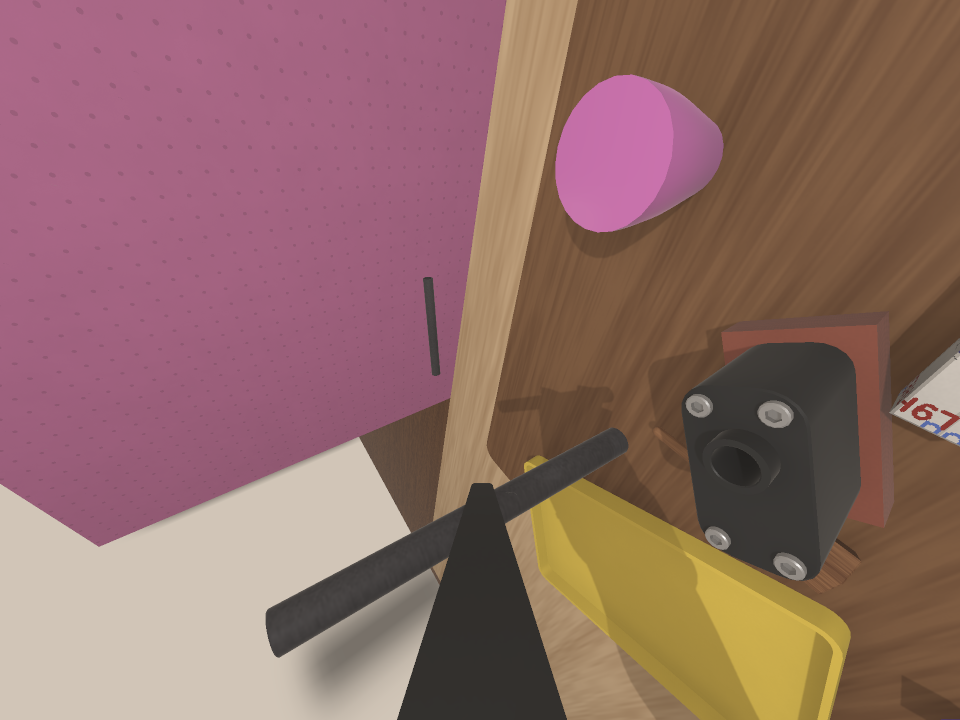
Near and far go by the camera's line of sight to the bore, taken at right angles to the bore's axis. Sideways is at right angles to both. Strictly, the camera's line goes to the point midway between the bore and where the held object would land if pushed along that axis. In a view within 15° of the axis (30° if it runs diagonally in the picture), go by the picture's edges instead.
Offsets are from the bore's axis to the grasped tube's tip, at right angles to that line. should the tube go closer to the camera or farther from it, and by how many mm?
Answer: closer to the camera, 21 mm
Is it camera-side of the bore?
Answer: No.
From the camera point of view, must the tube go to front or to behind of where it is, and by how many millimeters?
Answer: To front, 21 mm
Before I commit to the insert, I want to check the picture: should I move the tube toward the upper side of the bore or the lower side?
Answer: Move it toward the lower side in the picture.
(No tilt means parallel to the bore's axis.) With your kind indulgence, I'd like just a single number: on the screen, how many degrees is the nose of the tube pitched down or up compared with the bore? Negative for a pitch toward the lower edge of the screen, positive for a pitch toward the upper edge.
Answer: -4°
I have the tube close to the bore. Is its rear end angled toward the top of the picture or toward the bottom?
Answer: Top
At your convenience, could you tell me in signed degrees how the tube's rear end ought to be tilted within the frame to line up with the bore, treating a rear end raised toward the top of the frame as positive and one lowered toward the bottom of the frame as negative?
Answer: -4°
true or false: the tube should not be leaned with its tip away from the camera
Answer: false
